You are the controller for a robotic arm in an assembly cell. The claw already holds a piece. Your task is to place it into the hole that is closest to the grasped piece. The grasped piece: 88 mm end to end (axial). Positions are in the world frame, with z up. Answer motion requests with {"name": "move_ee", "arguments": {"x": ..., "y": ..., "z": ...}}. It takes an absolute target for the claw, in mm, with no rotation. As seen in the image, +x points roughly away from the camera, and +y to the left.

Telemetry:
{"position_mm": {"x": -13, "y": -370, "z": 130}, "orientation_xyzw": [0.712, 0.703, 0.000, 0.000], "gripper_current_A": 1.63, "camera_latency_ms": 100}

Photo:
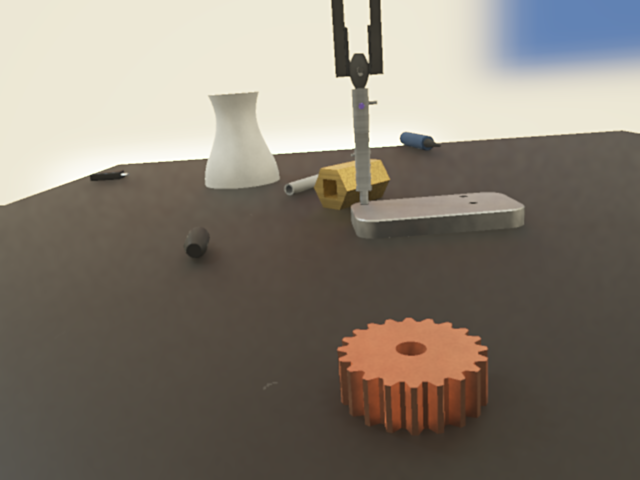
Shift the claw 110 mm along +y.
{"name": "move_ee", "arguments": {"x": -13, "y": -260, "z": 130}}
